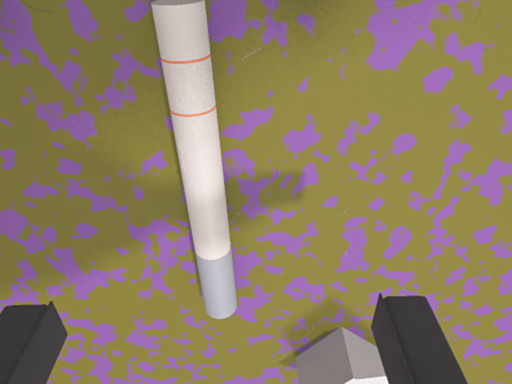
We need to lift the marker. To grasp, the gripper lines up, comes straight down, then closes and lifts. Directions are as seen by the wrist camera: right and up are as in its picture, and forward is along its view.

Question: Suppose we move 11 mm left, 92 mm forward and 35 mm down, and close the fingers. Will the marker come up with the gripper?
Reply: No.

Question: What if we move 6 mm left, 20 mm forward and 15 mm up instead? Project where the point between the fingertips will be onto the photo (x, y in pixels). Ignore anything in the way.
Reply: (204, 249)

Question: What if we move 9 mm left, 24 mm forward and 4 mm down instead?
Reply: (197, 303)

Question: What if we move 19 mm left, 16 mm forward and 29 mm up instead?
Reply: (163, 206)

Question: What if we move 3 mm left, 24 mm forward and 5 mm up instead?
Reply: (217, 275)

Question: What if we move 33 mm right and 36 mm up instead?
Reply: (338, 183)

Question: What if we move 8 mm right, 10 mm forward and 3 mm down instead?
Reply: (247, 315)

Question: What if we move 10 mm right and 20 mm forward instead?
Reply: (253, 294)
